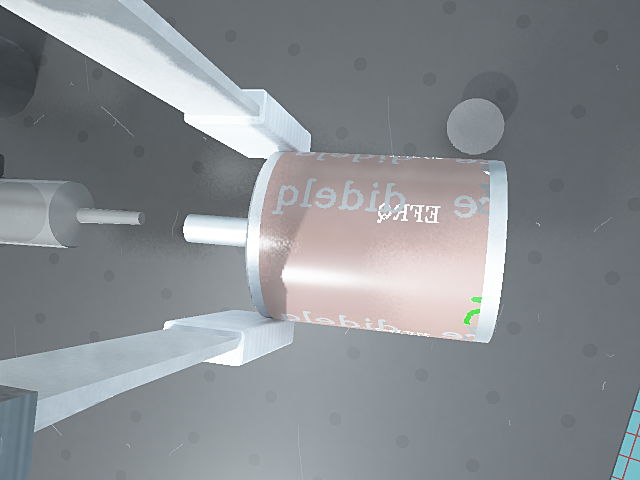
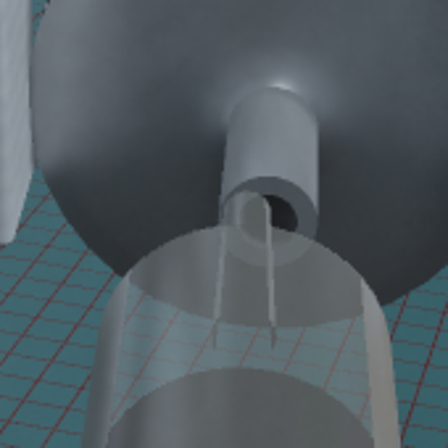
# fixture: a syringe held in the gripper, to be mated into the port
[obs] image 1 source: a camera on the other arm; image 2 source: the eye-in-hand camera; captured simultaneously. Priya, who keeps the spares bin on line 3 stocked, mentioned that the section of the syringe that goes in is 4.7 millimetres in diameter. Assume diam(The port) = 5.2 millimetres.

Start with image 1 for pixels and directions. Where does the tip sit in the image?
(141, 218)

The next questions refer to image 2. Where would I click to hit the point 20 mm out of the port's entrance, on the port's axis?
(261, 326)

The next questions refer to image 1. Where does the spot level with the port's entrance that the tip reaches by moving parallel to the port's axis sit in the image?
(180, 221)

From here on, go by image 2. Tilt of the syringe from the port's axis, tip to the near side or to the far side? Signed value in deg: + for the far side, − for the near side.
-1.4

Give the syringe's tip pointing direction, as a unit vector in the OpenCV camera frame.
[0.03, -0.38, 0.92]

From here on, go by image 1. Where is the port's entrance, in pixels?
(190, 228)

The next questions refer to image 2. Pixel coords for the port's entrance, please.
(267, 221)

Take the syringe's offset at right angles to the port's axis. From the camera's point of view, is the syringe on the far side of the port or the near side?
The near side

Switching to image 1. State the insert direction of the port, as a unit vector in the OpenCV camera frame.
[0.98, 0.08, -0.21]

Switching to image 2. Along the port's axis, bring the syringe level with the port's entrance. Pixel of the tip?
(251, 152)

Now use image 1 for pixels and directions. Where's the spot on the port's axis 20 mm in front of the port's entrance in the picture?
(131, 223)

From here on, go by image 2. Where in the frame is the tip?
(247, 212)

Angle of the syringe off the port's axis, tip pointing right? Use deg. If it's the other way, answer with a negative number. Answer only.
-1.2

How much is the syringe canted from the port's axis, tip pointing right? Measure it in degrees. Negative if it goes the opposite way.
-1.2

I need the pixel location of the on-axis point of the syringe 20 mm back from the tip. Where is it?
(243, 331)

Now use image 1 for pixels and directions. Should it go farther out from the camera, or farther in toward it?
Farther out from the camera, 6.5 mm.

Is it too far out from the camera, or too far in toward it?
Too far in toward the camera, 6.5 mm.

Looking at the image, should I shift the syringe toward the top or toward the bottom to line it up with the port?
Shift it toward the bottom of the image.

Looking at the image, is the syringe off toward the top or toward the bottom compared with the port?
It's off toward the top of the image.
